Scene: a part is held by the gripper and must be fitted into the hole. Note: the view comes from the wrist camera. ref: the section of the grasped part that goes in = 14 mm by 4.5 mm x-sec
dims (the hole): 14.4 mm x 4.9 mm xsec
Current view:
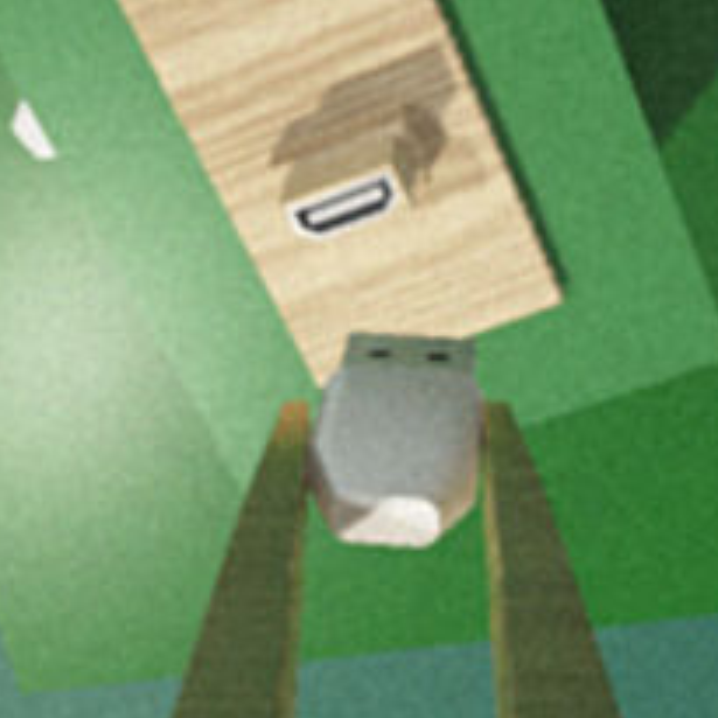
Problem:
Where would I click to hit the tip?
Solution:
[412, 350]

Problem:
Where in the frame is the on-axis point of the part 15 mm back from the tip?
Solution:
[397, 435]

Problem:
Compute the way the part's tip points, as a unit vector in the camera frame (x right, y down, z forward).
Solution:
[0.11, -0.42, 0.90]

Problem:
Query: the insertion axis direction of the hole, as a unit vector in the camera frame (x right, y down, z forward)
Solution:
[0.02, -0.39, 0.92]

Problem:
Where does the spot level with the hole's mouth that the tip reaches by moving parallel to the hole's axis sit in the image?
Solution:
[415, 178]

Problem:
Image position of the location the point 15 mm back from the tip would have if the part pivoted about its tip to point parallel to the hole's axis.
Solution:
[411, 430]

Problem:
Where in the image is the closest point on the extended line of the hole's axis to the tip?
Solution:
[323, 387]

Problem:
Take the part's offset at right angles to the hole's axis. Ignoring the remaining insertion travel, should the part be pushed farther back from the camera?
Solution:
Yes.

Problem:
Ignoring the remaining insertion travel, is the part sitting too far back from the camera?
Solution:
No.

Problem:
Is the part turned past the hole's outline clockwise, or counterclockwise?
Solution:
clockwise

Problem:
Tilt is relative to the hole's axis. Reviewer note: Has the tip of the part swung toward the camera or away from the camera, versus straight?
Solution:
The tip has swung 2.9° toward the camera.

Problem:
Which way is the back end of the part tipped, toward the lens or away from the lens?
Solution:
Away from the lens

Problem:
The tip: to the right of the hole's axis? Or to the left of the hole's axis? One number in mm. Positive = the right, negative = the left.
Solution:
9.5

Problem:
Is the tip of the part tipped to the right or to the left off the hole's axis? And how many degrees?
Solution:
5.0 degrees right

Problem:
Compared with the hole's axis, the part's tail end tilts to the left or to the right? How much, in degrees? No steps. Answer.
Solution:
5.0 degrees left
